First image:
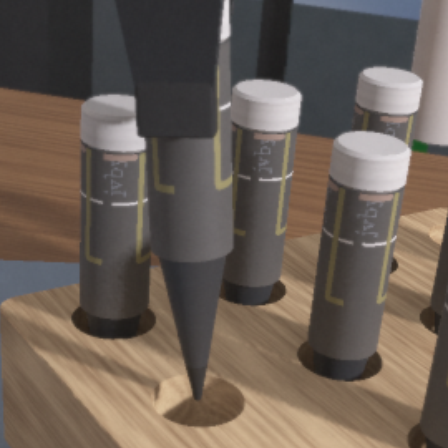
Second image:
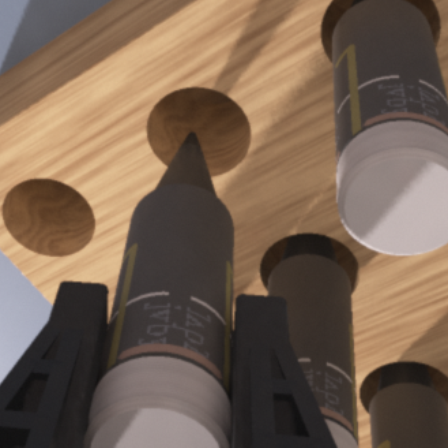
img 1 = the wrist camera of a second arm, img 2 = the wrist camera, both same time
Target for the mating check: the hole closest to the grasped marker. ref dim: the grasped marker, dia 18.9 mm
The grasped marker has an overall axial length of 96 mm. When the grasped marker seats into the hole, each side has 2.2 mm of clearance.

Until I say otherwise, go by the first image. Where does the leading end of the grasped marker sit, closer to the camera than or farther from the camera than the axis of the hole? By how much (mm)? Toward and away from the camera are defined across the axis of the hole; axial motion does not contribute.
Closer, 1.2 mm

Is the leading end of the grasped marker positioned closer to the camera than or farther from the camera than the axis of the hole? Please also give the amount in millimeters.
Closer, 1.2 mm

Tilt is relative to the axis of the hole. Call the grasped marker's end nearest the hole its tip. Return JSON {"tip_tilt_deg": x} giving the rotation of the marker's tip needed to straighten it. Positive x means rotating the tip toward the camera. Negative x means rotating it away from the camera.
{"tip_tilt_deg": -4}

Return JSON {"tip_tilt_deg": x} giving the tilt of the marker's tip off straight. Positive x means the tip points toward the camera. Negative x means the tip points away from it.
{"tip_tilt_deg": 4}

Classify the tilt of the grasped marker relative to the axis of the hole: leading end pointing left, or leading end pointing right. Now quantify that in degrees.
Right, 6 degrees
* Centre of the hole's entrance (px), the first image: (198, 399)
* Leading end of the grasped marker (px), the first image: (197, 398)
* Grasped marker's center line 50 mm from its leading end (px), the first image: (190, 204)
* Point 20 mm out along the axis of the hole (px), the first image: (203, 329)
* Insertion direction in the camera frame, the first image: [-0.09, 0.87, 0.48]
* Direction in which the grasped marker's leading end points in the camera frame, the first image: [0.01, 0.91, 0.42]
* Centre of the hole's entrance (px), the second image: (198, 133)
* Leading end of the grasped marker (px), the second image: (192, 135)
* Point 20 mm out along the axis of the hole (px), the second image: (187, 184)
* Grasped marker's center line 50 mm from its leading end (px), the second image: (178, 260)
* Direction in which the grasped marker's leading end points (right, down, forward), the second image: [0.11, -0.41, 0.90]
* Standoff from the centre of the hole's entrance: 1.1 mm
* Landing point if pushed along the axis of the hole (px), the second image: (192, 132)
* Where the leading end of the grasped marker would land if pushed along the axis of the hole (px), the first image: (197, 402)
